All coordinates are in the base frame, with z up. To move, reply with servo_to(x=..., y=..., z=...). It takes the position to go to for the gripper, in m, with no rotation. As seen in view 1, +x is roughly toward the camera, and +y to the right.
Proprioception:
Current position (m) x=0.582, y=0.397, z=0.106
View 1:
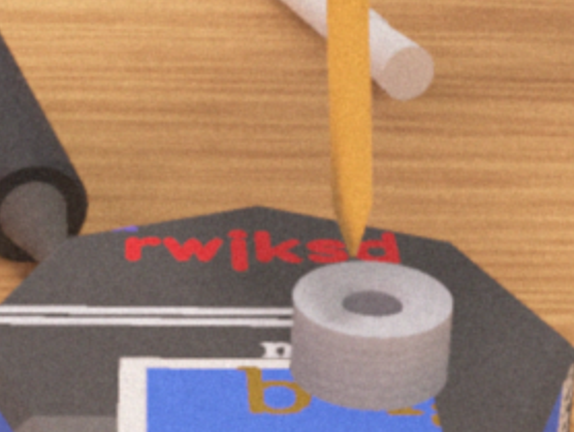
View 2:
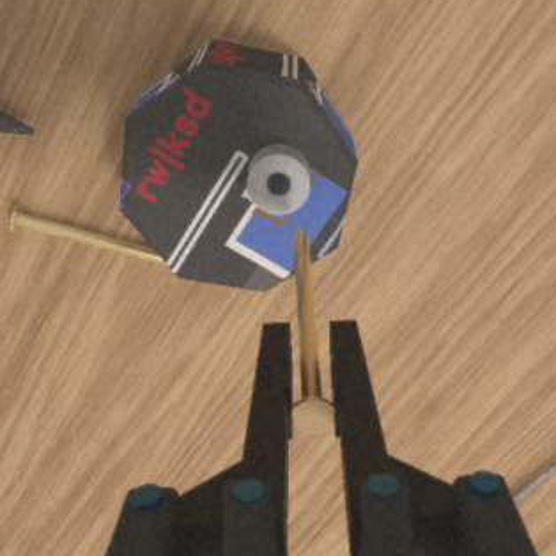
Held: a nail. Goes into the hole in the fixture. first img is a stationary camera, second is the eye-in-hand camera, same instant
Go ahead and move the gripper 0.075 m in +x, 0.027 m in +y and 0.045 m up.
servo_to(x=0.657, y=0.424, z=0.151)
